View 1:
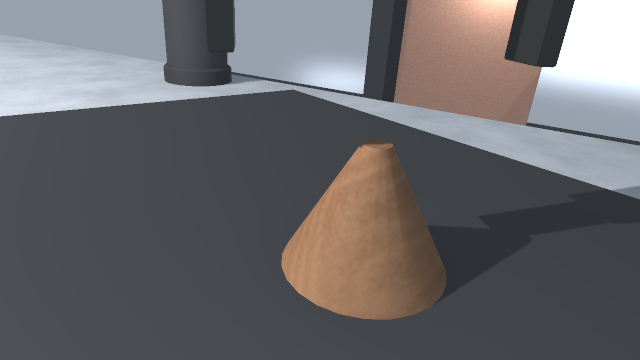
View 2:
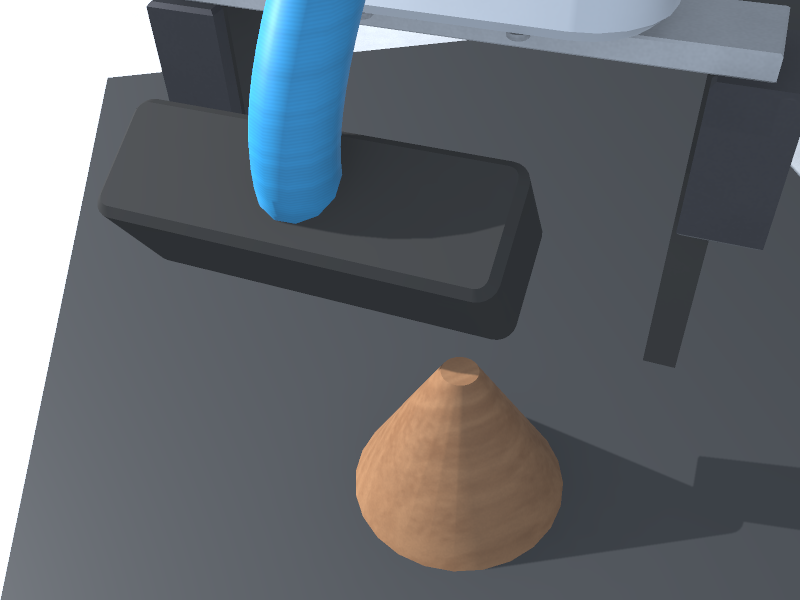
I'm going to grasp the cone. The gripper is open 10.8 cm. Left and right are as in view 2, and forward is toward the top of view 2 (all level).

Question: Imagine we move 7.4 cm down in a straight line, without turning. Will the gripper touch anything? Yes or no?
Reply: No
